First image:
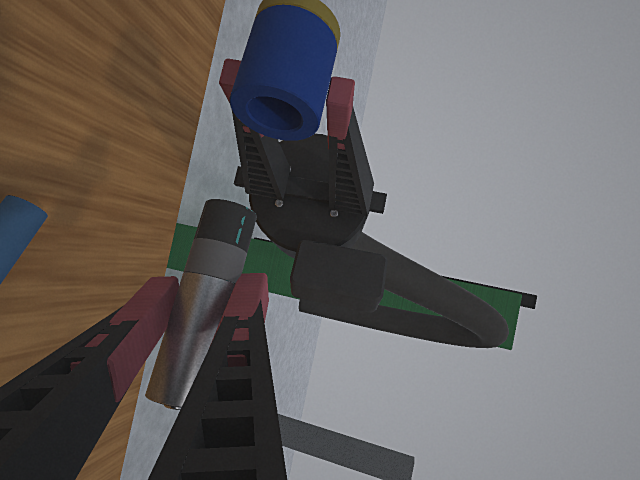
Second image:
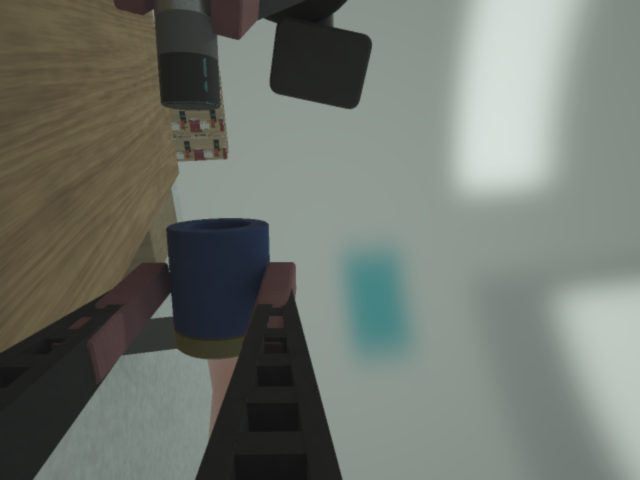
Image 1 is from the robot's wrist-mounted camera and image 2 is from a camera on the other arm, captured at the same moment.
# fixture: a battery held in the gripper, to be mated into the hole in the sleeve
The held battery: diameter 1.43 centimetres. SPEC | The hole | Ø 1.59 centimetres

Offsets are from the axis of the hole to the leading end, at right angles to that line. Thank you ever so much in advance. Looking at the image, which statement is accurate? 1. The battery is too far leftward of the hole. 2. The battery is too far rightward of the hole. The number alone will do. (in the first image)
1
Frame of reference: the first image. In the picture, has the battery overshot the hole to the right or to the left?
It has overshot to the left.
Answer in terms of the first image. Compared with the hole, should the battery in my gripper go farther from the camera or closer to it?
It should go closer to the camera.
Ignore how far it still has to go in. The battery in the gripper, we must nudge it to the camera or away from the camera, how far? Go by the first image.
To the camera, 2.9 mm.
